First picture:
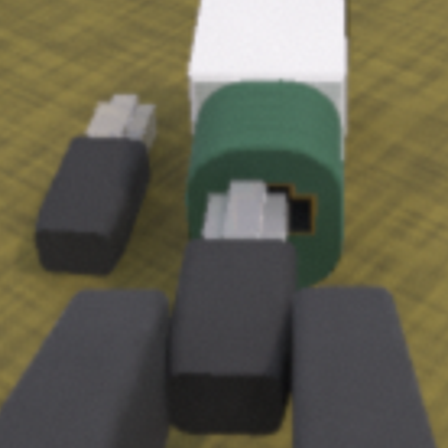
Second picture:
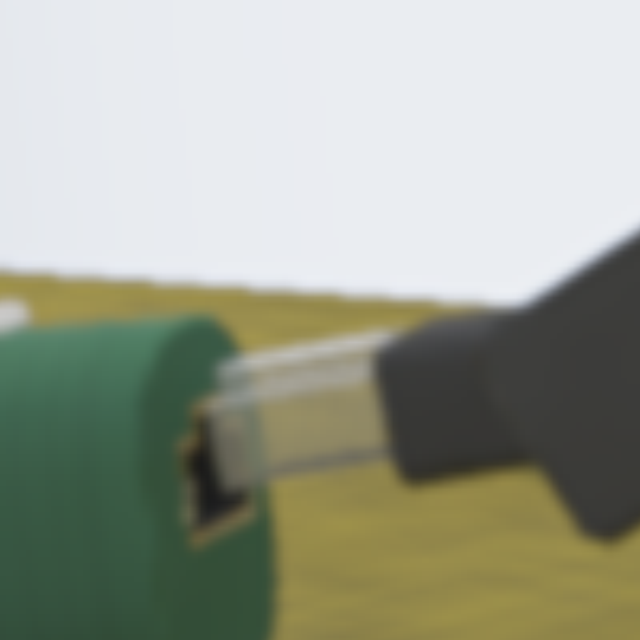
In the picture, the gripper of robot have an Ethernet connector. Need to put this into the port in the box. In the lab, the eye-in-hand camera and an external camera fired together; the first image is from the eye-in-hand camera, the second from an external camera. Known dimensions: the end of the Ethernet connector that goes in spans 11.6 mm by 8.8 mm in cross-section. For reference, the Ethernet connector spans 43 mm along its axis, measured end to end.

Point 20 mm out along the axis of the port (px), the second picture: [453, 463]
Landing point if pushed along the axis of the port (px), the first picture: [250, 194]
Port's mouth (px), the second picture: [217, 479]
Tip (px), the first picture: [248, 211]
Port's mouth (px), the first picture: [274, 214]
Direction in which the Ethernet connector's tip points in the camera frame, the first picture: [0.03, -0.64, 0.77]

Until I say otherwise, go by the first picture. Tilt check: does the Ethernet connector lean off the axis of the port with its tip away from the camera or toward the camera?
Away
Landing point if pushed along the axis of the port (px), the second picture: [192, 438]
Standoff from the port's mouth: 0.42 cm
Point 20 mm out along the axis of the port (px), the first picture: [270, 302]
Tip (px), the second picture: [242, 434]

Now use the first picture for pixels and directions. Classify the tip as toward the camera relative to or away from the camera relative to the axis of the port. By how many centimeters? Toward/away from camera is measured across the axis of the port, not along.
0.37 cm toward

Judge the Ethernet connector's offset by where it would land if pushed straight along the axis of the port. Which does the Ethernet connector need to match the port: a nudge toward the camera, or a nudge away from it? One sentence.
It needs a nudge away from the camera.
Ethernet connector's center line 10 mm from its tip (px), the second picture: [358, 414]
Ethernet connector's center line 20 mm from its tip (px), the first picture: [238, 291]
